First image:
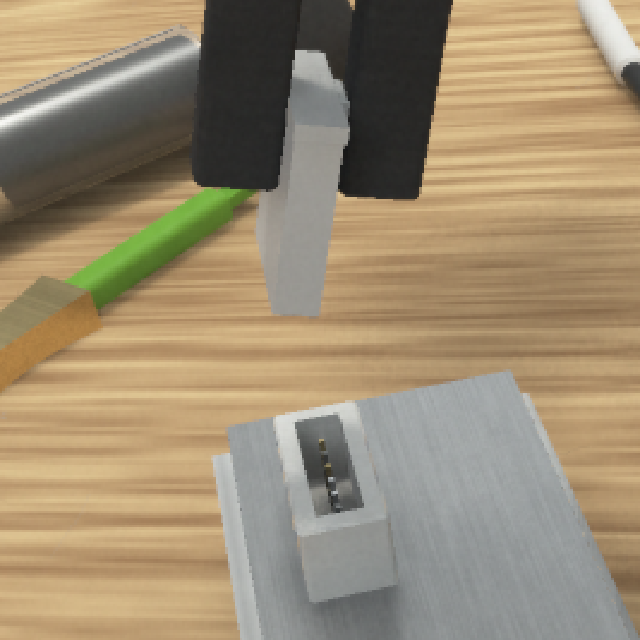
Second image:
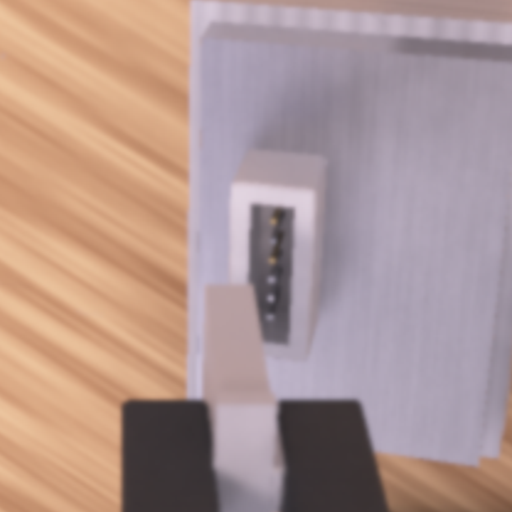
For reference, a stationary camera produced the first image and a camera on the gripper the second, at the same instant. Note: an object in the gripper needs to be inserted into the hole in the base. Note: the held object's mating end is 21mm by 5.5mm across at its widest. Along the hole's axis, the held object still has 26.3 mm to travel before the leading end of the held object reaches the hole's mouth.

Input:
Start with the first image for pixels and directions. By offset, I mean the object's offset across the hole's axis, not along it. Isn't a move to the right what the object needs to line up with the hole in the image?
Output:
Yes
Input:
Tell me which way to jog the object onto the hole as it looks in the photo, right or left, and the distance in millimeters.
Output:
Right, 1.2 millimeters
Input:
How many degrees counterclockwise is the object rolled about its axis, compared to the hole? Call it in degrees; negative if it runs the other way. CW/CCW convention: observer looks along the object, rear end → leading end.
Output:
-1
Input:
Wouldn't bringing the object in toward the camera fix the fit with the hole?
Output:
Yes
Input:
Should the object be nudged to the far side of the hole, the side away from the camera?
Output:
No
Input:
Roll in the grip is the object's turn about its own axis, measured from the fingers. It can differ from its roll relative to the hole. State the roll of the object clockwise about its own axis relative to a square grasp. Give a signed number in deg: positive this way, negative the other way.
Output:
0
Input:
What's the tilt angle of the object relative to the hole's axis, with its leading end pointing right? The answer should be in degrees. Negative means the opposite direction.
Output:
-15
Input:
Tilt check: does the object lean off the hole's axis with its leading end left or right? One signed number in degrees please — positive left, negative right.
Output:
15
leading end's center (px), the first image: (285, 274)
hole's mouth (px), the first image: (327, 462)
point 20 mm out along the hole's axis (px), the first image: (305, 330)
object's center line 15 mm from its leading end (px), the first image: (300, 162)
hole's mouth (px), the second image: (270, 275)
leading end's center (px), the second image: (225, 359)
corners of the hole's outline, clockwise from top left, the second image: (249, 202), (295, 207), (289, 345), (246, 340)
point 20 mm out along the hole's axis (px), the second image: (243, 355)
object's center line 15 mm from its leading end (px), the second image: (235, 437)
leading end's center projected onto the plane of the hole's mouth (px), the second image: (262, 253)
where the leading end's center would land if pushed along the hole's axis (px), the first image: (316, 450)
